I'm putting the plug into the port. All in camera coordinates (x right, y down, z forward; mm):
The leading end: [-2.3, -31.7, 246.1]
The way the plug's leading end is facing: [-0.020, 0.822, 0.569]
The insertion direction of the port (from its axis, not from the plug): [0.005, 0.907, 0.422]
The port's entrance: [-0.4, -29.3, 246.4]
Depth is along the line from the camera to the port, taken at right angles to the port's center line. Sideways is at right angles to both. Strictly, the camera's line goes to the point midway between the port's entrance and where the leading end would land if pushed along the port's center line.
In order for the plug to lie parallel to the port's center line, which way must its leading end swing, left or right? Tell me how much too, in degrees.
right, 1.3°
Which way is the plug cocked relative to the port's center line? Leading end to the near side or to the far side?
far side
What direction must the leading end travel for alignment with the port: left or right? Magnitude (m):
right, 0.0020 m
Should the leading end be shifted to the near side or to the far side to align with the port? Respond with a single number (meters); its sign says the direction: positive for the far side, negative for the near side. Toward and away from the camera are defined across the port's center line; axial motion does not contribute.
-0.0007
